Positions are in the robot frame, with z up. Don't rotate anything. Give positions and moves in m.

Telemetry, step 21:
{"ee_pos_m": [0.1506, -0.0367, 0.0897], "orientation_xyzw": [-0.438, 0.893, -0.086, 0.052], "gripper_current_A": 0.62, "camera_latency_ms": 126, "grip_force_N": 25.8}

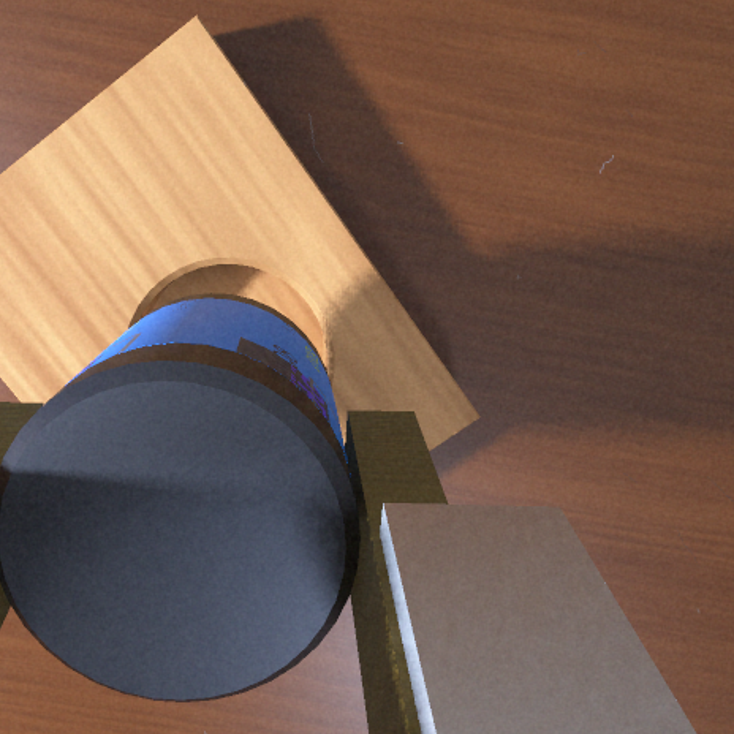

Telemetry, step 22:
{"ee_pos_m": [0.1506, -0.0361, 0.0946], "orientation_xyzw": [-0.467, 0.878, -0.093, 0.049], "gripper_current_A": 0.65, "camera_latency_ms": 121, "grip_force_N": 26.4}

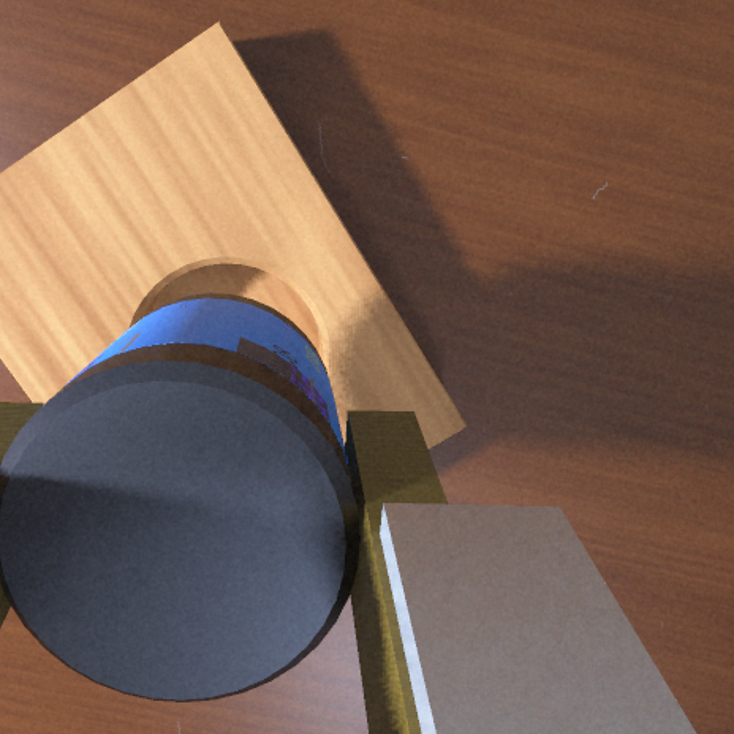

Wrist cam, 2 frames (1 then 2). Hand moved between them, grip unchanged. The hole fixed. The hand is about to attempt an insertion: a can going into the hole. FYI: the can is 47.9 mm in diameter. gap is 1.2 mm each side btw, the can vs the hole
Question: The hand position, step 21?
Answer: [0.1506, -0.0367, 0.0897]
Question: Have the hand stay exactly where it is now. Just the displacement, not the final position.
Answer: [0.0000, 0.0000, 0.0000]
